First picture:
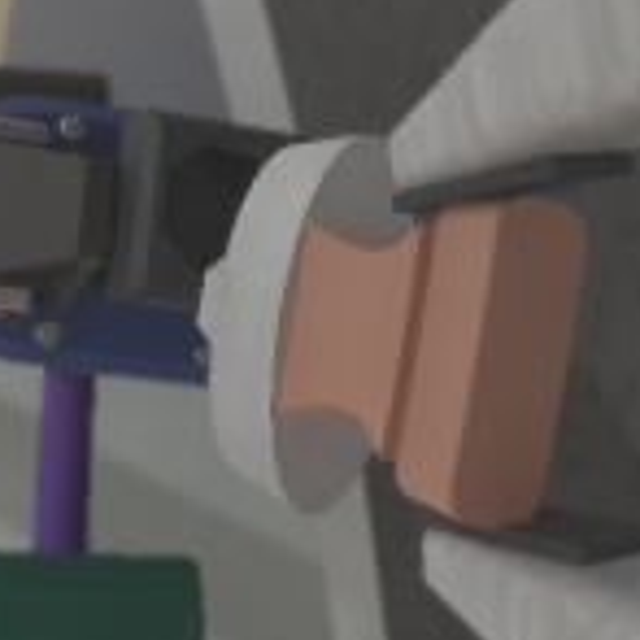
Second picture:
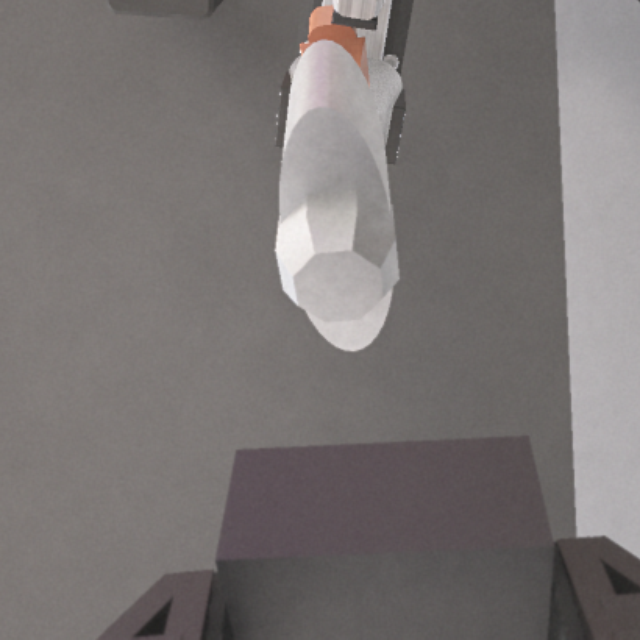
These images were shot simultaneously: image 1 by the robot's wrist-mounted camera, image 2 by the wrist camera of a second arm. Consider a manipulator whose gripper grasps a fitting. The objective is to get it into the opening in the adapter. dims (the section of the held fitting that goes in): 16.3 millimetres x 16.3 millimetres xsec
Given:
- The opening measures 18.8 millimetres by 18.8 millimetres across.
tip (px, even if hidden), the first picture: (247, 304)
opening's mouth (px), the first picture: (228, 208)
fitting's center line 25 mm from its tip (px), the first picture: (313, 318)
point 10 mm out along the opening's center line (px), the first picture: (250, 203)
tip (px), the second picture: (338, 287)
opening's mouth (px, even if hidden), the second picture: (385, 530)
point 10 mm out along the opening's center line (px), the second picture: (384, 466)
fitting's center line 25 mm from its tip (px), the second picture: (338, 191)
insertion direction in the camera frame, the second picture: [-0.01, 0.53, -0.85]
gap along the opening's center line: 27 mm
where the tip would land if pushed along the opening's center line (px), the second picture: (330, 429)
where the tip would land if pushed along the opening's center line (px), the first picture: (187, 304)
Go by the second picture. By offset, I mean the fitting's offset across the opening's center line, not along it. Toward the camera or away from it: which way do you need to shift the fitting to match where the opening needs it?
Away
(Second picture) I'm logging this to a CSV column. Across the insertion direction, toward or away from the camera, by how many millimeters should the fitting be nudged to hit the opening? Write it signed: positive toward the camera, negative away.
-15
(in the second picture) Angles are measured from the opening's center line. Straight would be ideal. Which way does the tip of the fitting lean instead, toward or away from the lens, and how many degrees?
Away from the lens, 4°
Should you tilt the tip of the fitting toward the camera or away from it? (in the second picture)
toward
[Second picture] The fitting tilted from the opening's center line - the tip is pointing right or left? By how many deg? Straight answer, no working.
2° right
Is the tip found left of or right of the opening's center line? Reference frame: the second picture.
left
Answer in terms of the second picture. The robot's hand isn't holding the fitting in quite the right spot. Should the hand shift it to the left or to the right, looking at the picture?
It should shift it to the right.
